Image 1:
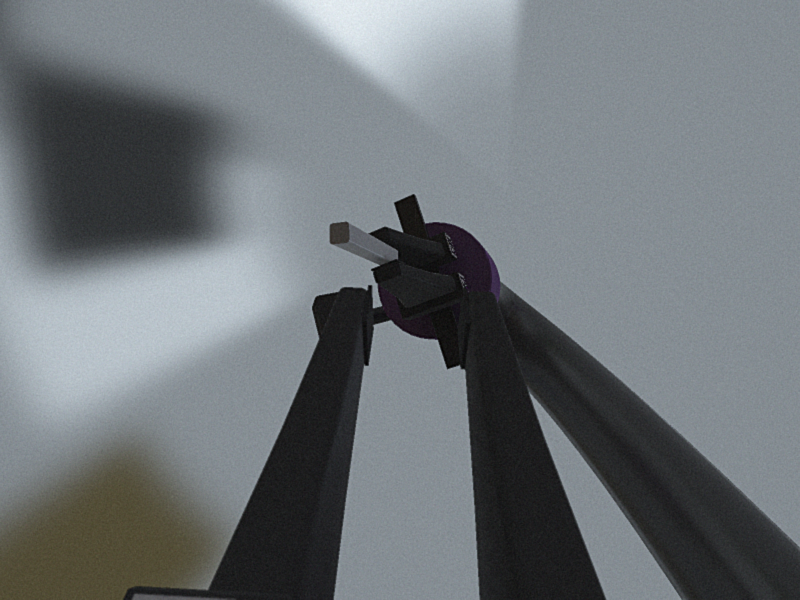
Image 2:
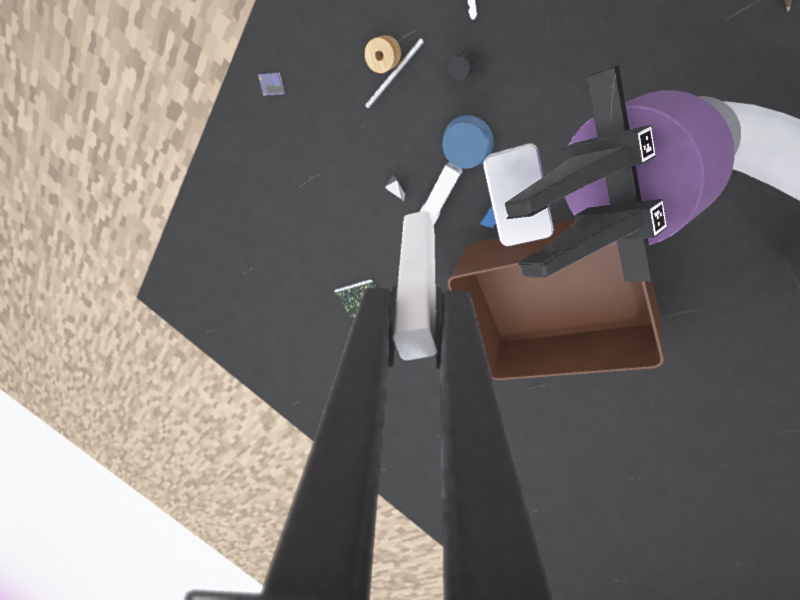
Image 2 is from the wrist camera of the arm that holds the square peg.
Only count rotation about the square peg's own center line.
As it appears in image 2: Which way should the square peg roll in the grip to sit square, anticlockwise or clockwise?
clockwise
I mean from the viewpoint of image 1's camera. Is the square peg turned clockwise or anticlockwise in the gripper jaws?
clockwise
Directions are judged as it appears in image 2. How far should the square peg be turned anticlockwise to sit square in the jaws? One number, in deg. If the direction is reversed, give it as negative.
-16
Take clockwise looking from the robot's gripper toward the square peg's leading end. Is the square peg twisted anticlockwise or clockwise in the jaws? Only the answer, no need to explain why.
anticlockwise
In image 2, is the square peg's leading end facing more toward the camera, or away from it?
away
